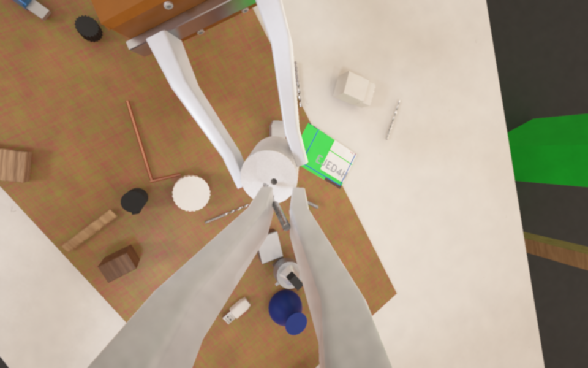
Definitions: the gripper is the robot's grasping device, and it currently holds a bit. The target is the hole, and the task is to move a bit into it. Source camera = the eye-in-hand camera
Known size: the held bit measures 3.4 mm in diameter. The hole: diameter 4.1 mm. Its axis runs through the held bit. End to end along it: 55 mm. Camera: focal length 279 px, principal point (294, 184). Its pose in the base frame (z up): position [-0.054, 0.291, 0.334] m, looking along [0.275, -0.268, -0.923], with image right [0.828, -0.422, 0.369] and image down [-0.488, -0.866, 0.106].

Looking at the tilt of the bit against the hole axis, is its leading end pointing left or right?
left
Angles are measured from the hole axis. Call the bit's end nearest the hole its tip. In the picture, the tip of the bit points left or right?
left
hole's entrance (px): (273, 181)
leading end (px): (265, 184)
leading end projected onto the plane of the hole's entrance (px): (266, 182)
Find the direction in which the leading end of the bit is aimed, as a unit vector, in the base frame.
[0.20, 0.14, -0.97]
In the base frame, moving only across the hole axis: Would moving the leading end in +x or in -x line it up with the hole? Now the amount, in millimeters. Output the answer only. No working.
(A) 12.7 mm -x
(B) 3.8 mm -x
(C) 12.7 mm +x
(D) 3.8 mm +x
D
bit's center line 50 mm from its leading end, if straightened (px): (248, 229)
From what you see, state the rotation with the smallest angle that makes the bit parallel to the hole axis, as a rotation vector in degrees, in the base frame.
[-4, -17, -3]
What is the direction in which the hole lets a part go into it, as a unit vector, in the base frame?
[0.48, 0.05, -0.88]
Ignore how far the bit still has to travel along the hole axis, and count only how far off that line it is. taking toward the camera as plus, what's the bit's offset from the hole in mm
-1.8 mm
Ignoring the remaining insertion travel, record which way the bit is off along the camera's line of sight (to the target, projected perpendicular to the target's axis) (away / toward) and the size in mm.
Away, 1.8 mm
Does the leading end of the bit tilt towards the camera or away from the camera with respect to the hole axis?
away
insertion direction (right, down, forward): [0.05, -0.37, 0.93]
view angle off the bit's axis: 21.0°
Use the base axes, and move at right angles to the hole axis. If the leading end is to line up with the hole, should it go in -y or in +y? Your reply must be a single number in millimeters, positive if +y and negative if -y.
-1.6
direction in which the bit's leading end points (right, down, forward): [-0.25, -0.32, 0.91]
